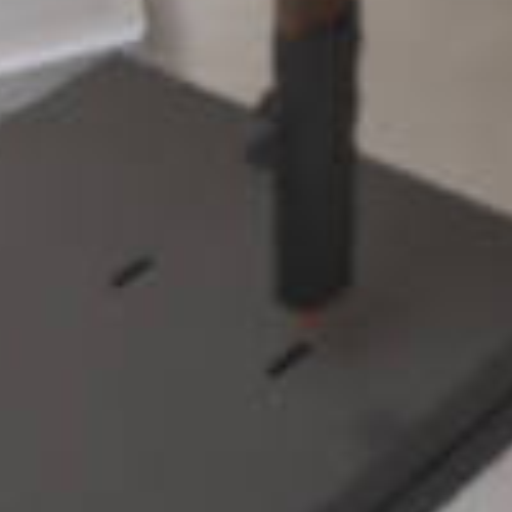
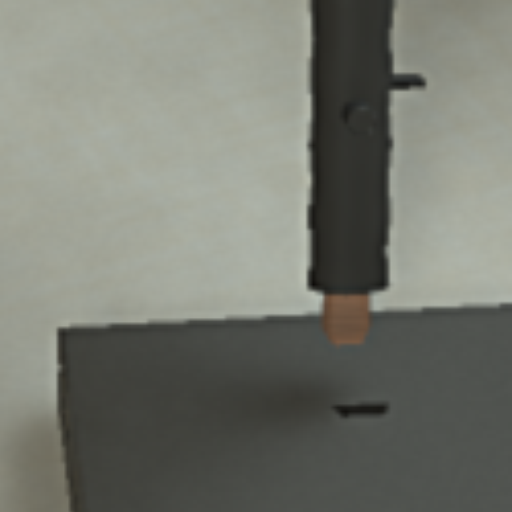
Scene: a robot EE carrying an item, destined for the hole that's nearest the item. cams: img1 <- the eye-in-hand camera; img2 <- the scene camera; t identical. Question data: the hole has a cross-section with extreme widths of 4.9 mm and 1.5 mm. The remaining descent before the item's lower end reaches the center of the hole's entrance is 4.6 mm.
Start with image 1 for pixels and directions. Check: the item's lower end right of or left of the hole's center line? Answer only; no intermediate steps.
Right
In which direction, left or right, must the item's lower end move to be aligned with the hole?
Left
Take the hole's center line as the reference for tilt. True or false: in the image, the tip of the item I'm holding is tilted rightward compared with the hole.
False
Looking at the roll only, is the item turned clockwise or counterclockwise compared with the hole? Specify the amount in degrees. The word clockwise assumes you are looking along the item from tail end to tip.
Can't tell exactly from this view: somewhere between 5.0° clockwise and 23.0° counterclockwise. A closer look or another angle would help.
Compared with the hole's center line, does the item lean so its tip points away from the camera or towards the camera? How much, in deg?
Away, 14.8°
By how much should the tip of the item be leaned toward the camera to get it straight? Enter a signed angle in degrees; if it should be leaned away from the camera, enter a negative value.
14.8°
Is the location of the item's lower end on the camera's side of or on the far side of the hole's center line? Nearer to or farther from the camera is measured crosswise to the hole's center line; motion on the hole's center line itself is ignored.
Camera's side
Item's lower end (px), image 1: [313, 322]
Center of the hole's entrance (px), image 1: [288, 360]
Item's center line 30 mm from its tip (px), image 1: [316, 35]
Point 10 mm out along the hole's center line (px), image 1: [261, 259]
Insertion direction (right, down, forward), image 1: [0.23, 0.86, 0.46]
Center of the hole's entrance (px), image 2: [362, 410]
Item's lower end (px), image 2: [347, 343]
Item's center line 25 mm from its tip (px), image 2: [351, 51]
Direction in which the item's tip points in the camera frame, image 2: [-0.01, 0.97, 0.26]
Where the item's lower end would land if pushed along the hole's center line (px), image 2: [344, 386]
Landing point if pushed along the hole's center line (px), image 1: [324, 368]
